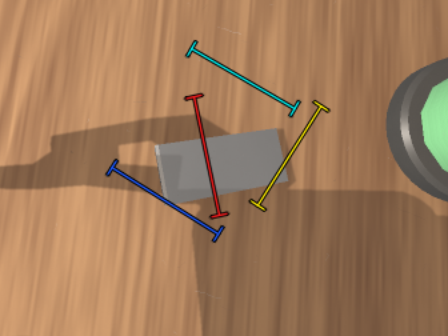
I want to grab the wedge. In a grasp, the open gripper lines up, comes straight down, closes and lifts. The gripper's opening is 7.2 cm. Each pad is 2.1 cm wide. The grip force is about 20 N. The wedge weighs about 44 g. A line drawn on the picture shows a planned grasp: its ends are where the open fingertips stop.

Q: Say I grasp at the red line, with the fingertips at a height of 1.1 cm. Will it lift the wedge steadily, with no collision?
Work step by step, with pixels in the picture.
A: Open fingertips: (194, 96) and (219, 215)
Way in: clear.
The fingers overlap it by 1.5 cm from their tips.
Width at the pads: 3.2 cm
Once gripped, the pads press on it head-on.
Weight: about 44 g
Center of mass: (205, 167), 0.2 cm horizontally from the middle of where it's gripped
The pads can hold that.
Answer: Yes.
